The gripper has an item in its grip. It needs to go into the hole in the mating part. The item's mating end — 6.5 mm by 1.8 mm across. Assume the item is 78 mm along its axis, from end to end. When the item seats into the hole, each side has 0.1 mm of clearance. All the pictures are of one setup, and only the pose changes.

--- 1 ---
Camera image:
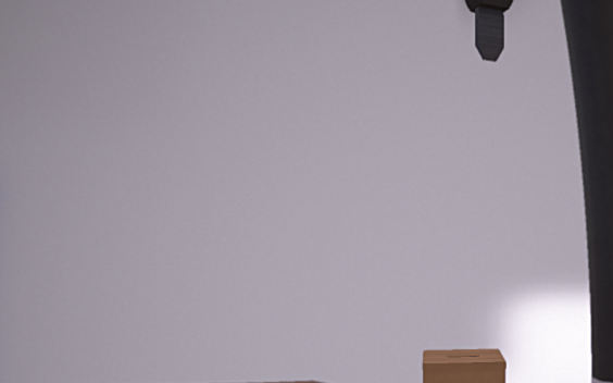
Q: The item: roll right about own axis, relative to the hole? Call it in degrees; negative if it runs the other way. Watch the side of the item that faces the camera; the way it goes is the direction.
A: 21
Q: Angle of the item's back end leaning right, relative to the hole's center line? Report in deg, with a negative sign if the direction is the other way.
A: 1
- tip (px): (489, 60)
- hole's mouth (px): (462, 355)

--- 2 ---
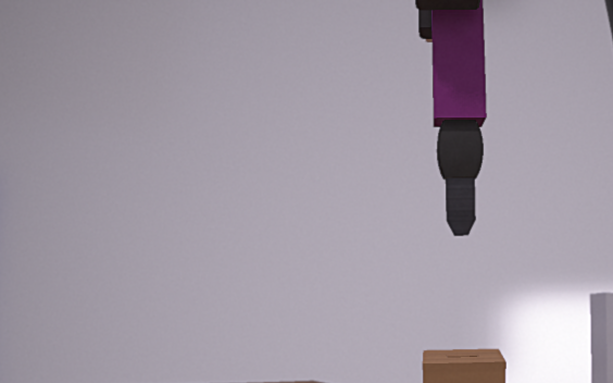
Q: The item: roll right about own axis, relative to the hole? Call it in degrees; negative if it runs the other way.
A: 0
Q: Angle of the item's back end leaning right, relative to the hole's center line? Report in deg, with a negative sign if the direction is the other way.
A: 0
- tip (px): (461, 235)
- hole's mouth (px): (462, 355)
